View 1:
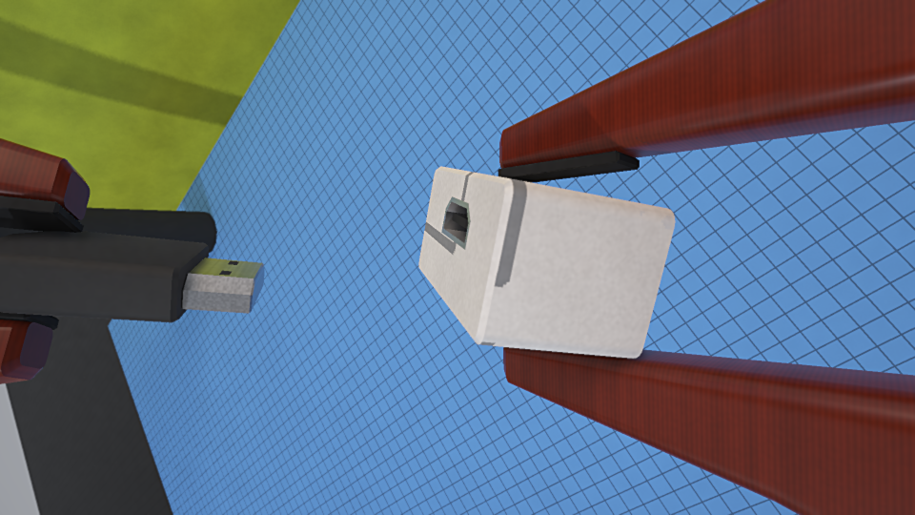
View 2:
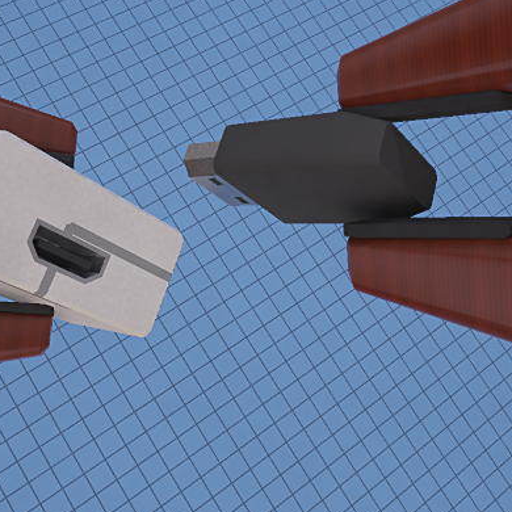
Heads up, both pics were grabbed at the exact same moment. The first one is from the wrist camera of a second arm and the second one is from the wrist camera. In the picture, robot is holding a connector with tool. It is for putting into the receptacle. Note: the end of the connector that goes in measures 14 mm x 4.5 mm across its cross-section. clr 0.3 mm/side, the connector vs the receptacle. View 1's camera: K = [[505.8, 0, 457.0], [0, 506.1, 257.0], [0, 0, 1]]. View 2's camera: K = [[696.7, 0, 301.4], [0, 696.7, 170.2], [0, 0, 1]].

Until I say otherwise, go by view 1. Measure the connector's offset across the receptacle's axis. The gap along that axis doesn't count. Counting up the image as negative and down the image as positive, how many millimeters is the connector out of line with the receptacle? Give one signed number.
+14 mm
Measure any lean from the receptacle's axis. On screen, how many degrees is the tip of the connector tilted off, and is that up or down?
2°, up
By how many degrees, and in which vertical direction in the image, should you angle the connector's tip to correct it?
2° down
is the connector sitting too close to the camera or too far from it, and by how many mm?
too far from the camera, 4 mm
